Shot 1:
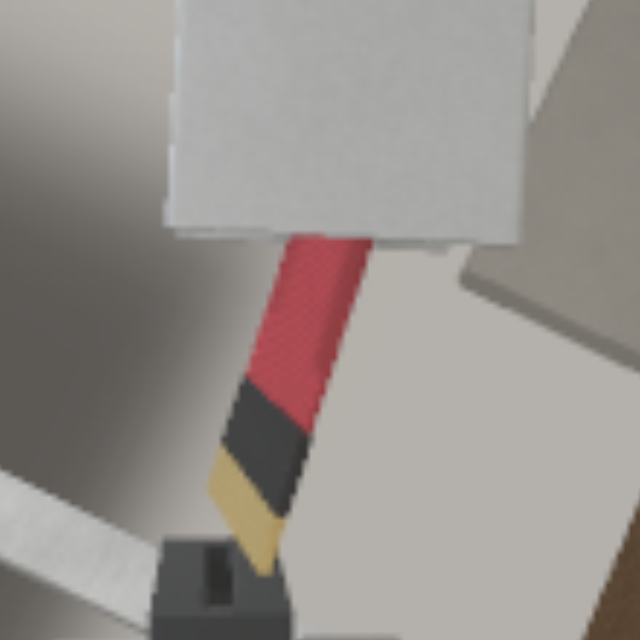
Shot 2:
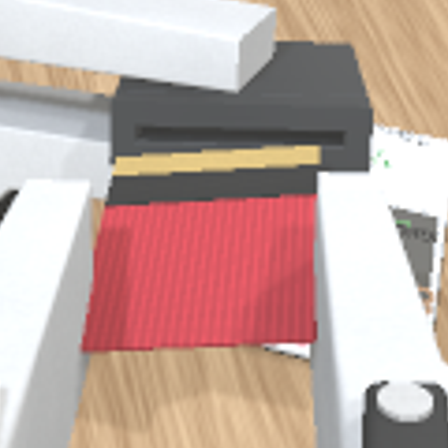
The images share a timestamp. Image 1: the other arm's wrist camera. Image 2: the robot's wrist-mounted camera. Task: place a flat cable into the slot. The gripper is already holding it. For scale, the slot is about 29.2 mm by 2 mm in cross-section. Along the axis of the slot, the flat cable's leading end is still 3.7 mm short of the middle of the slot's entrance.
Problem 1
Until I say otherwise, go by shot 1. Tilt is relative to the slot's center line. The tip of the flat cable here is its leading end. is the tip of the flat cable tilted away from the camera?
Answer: yes
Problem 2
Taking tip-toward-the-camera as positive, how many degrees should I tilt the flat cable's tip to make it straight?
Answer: 3 degrees
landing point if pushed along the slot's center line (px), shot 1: [235, 577]
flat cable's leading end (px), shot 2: [217, 153]
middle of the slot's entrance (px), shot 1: [219, 571]
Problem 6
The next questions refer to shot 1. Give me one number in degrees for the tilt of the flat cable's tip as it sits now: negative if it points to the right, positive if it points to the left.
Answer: +19°
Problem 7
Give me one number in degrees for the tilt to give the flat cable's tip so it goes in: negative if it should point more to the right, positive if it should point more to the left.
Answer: -19°
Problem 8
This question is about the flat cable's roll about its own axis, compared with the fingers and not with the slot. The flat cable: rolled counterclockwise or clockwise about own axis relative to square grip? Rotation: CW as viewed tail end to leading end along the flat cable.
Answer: counterclockwise
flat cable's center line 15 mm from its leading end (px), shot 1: [295, 337]
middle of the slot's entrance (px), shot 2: [240, 137]
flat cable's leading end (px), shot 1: [234, 527]
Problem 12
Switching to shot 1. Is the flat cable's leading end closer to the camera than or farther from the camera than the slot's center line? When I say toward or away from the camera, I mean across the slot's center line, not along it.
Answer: closer
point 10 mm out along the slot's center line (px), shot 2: [239, 161]
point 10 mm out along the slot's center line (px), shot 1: [216, 440]
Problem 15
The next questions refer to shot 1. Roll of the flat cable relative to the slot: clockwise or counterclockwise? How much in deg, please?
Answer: 8° counterclockwise
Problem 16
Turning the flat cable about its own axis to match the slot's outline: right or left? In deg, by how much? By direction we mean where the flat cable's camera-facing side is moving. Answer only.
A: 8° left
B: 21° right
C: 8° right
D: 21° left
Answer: A
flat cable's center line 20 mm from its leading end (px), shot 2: [203, 256]
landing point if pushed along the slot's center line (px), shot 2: [218, 144]
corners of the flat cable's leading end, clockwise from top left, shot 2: [118, 157], [316, 145], [317, 150], [120, 162]
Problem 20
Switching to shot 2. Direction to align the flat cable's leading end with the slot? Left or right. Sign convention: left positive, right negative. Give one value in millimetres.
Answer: -3.1
